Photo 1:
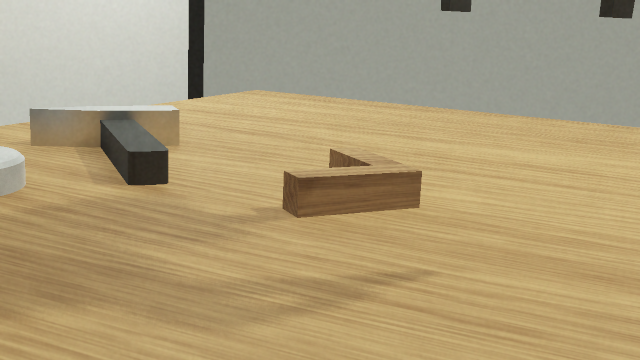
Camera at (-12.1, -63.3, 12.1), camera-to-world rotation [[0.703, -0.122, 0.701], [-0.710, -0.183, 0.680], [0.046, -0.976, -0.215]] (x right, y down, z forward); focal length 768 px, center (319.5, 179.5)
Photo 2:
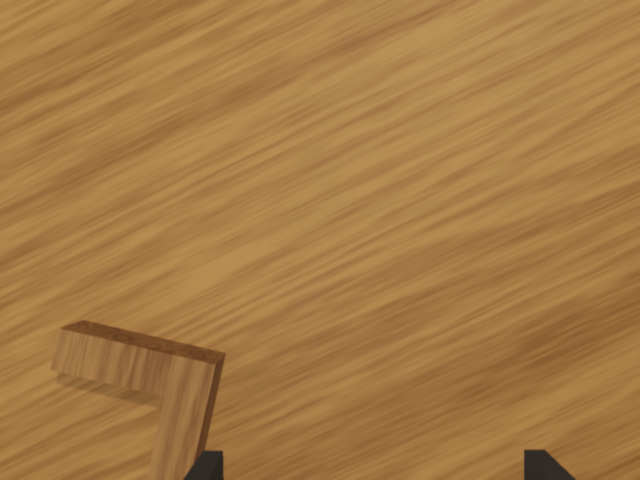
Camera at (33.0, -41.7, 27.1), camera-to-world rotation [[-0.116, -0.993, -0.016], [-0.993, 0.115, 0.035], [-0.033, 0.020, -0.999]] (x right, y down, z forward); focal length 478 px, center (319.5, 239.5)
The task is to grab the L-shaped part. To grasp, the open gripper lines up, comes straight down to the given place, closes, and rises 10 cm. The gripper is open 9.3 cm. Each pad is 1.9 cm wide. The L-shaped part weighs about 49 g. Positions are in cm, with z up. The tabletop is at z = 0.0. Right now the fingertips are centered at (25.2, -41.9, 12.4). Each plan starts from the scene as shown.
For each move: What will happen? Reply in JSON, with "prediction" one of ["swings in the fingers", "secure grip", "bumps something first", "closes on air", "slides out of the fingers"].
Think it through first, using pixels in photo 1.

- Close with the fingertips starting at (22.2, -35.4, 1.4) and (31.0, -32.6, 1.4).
Open fingertips: (383, 198) and (434, 172)
Their height above the table: 1.4 cm
Way in: clear.
The fingers overlap it by 1.0 cm from their tips.
They meet a corner or a slope.
That's too steep for friction to hold.
Answer: {"prediction": "slides out of the fingers"}

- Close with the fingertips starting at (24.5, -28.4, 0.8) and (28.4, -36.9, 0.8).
Open fingertips: (325, 181) and (463, 198)
Their height above the table: 0.8 cm
Way in: clear.
The fingers overlap it by 1.6 cm from their tips.
Width at the pads: 4.5 cm
Once gripped, the pads press on it about 20° from head-on.
Weight: about 49 g
Center of mass: (358, 182), 2.0 cm horizontally from the middle of where it's gripped
The pads can hold that.
Answer: {"prediction": "secure grip"}

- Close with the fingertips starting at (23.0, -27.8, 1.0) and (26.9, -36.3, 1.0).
Open fingertips: (304, 179) and (443, 196)
Their height above the table: 1.0 cm
Way in: clear.
The fingers overlap it by 1.4 cm from their tips.
Width at the pads: 4.5 cm
Once gripped, the pads press on it about 20° from head-on.
Weight: about 49 g
Center of mass: (358, 182), 2.0 cm horizontally from the middle of where it's gripped
The pads can hold that.
Answer: {"prediction": "secure grip"}

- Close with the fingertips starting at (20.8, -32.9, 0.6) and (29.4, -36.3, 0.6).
Open fingertips: (335, 207) and (465, 198)
Their height above the table: 0.6 cm
Way in: a finger hits the L-shaped part at (330, 174).
Answer: {"prediction": "bumps something first"}

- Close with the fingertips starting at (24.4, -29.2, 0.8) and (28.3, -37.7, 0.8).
Open fingertips: (333, 184) and (473, 202)
Their height above the table: 0.8 cm
Way in: clear.
The fingers overlap it by 1.6 cm from their tips.
Width at the pads: 4.1 cm
Once gripped, the pads press on it about 20° from head-on.
Weight: about 49 g
Center of mass: (358, 182), 2.0 cm horizontally from the middle of where it's gripped
The pads can hold that.
Answer: {"prediction": "secure grip"}
